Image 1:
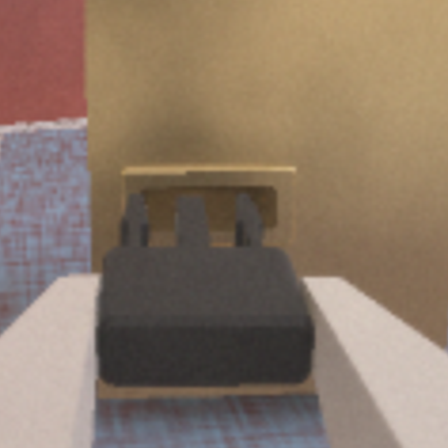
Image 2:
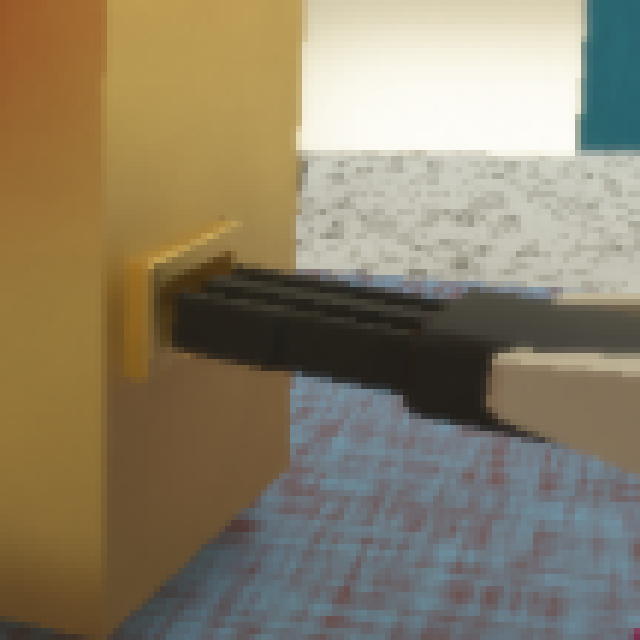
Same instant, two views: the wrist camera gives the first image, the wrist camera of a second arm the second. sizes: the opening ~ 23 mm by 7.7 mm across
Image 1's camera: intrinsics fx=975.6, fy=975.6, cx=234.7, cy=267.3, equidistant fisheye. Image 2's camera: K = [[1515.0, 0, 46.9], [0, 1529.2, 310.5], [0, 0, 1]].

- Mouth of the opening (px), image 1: [209, 208]
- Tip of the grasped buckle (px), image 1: [188, 212]
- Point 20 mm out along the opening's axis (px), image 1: [217, 245]
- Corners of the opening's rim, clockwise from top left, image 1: [139, 187], [278, 185], [277, 230], [140, 232]
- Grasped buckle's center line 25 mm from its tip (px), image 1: [195, 271]
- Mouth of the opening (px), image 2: [198, 297]
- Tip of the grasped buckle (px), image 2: [206, 305]
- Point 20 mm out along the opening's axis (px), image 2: [362, 315]
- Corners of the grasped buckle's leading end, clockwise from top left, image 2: [175, 293], [239, 263], [234, 315], [171, 350]
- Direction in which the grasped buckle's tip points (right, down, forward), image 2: [-0.88, -0.17, 0.44]
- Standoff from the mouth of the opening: 2.5 mm
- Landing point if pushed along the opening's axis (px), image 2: [186, 302]
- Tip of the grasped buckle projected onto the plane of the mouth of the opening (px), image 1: [188, 208]

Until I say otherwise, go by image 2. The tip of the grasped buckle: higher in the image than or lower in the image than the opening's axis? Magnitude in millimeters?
0.8 mm lower

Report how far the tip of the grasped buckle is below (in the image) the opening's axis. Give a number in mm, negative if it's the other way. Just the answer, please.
+0.8

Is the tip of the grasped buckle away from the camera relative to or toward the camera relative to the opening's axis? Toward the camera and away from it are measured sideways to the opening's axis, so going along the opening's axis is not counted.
Toward

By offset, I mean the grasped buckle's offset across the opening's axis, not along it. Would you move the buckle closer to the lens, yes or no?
No

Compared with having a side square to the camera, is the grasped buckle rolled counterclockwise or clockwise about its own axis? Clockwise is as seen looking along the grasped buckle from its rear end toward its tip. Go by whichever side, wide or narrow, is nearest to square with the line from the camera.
Counterclockwise

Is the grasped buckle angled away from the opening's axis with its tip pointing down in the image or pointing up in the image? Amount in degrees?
3° up

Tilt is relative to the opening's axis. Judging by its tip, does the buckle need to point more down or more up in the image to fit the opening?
down

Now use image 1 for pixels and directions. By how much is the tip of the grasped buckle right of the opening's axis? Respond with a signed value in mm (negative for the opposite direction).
-3.4

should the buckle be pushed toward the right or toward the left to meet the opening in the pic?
toward the right

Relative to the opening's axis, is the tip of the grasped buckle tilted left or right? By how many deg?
1° right
